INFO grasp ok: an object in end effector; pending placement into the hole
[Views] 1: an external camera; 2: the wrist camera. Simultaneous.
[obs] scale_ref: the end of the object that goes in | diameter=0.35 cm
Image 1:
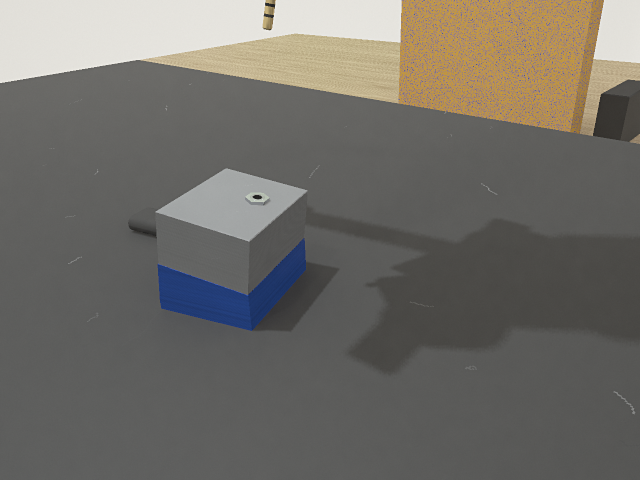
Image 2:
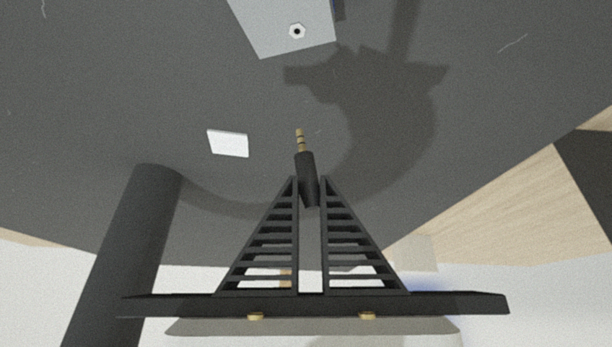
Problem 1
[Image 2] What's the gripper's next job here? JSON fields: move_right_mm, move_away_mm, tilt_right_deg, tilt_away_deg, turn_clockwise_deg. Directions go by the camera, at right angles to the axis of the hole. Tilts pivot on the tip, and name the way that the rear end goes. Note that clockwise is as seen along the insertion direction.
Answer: {"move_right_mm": -1.3, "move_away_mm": -0.2, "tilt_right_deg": -8, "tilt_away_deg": 1, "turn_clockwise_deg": 0}
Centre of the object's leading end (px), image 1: [267, 29]
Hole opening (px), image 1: [257, 197]
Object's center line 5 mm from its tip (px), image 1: [268, 14]
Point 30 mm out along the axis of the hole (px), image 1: [260, 126]
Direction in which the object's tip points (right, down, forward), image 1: [-0.17, 0.91, 0.38]
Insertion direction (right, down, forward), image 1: [-0.09, 0.86, 0.50]
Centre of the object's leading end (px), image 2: [299, 129]
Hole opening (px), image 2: [297, 31]
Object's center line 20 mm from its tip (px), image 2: [305, 167]
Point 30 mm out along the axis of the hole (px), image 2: [296, 71]
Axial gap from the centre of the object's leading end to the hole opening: 6.55 cm
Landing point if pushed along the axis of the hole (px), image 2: [299, 31]
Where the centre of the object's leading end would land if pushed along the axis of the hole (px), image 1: [259, 196]
